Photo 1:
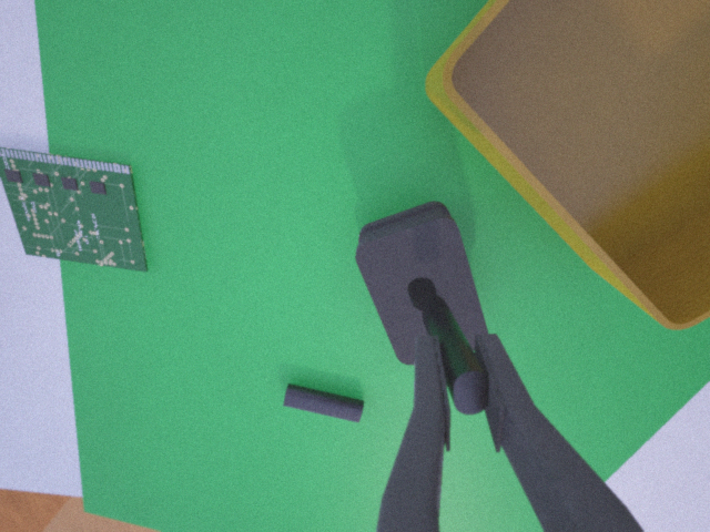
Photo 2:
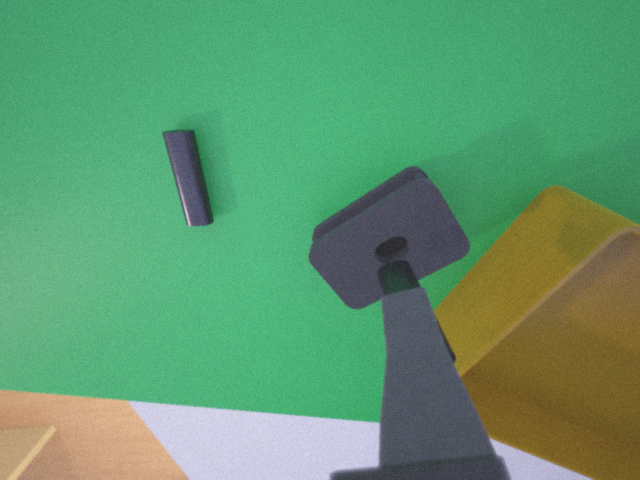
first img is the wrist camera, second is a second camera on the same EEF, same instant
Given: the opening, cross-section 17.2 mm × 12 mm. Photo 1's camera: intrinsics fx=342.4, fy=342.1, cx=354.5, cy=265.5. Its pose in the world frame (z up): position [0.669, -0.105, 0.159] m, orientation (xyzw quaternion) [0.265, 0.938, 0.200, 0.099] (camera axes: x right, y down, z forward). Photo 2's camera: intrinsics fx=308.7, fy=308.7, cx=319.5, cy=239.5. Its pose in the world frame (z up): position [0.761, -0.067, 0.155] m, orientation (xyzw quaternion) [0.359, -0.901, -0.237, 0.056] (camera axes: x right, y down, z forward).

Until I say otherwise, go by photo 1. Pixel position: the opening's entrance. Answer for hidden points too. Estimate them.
(423, 294)

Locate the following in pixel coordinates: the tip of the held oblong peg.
(434, 312)

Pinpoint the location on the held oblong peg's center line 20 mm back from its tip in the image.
(446, 338)

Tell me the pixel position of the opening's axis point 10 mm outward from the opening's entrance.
(425, 306)

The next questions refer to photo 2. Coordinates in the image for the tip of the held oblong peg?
(393, 270)

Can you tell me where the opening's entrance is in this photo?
(392, 250)

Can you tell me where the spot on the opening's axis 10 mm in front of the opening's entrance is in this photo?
(395, 261)

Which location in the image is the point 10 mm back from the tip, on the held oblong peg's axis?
(399, 285)

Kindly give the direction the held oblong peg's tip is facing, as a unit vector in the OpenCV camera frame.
[-0.04, -0.51, 0.86]

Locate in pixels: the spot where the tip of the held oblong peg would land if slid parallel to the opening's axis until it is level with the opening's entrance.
(390, 257)

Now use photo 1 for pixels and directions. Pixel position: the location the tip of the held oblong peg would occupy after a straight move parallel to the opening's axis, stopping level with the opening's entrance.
(430, 297)

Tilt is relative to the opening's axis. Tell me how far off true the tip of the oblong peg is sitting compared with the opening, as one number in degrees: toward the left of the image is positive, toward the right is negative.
6°

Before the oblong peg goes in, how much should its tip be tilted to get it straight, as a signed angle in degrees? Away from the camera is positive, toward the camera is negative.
-4°

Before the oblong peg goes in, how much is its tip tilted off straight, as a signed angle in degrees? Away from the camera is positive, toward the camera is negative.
+4°

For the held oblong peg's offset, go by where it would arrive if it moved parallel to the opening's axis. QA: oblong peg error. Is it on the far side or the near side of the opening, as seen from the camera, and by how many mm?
Far side, 2.3 mm

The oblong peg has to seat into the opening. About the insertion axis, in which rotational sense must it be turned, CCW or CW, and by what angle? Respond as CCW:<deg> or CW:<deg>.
CCW:15

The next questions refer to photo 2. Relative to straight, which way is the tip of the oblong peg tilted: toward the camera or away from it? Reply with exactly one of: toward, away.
toward
